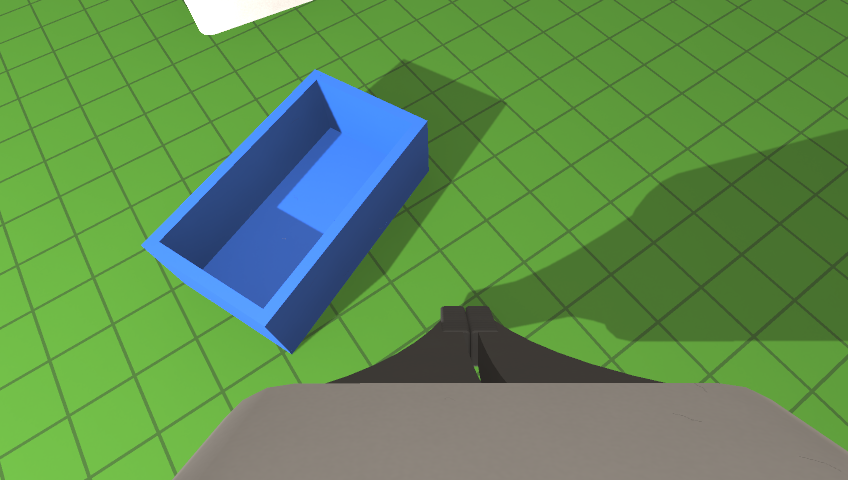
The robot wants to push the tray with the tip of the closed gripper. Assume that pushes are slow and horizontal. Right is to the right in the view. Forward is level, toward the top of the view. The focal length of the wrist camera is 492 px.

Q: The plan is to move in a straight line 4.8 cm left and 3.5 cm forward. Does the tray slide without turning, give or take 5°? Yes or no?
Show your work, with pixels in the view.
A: The push goes from (464, 321) to (336, 233).
In the view, it goes mostly left.
The center of mass is at (306, 208). Projected to the push's height, it's at (309, 216).
The push's line passes through the center of mass.
Pushing left, through the center of mass, slides it with almost no turn.
Answer: Yes

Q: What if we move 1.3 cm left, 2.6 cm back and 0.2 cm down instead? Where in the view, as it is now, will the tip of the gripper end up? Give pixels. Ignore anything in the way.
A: (427, 400)
